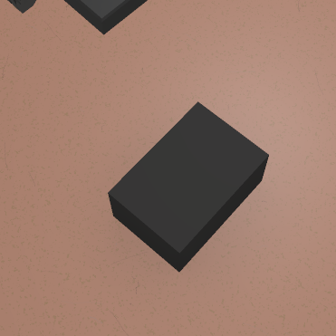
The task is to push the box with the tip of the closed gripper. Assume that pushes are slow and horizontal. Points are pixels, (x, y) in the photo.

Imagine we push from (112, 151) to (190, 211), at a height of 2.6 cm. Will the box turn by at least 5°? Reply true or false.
true
